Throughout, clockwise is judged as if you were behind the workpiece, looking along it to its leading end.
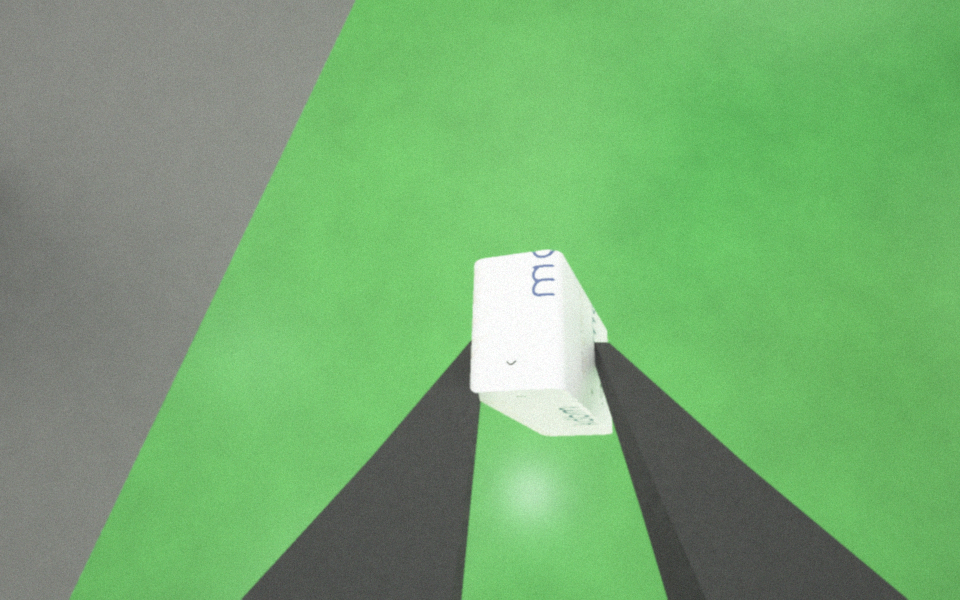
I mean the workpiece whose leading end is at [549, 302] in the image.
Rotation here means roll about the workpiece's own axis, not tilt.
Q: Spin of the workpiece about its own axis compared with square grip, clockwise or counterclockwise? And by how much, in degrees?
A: Counterclockwise, 19°
